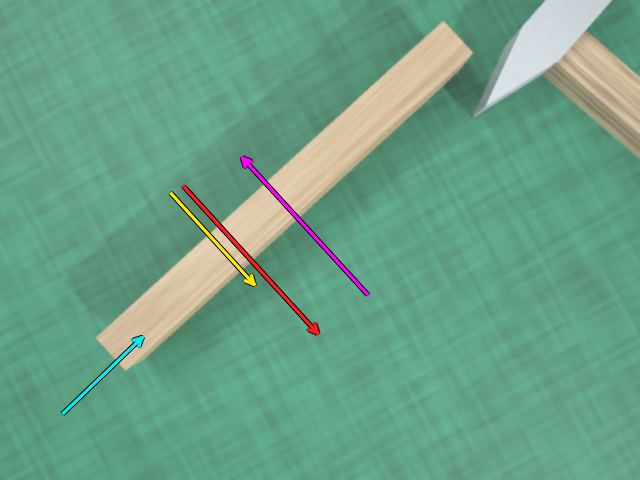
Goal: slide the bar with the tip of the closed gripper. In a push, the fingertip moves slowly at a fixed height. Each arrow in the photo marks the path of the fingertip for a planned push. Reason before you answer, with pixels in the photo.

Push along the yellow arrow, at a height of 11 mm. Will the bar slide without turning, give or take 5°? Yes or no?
Center of mass: [287, 197]
Path: [171, 193] to [253, 284]
Looking along the push, its line passes 39 mm right of the center of mass.
Pushing on the right turns it counterclockwise.
Answer: No
